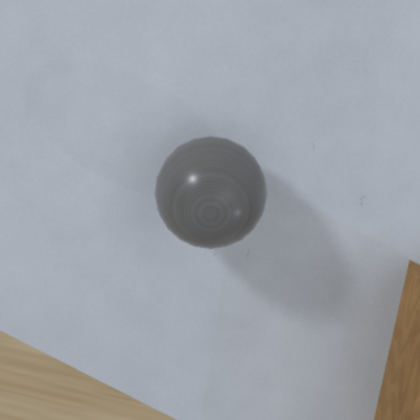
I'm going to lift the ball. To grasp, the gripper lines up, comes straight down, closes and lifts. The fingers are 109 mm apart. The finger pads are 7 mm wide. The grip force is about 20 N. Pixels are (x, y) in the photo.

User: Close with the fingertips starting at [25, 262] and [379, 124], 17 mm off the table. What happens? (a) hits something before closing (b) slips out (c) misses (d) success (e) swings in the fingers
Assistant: d
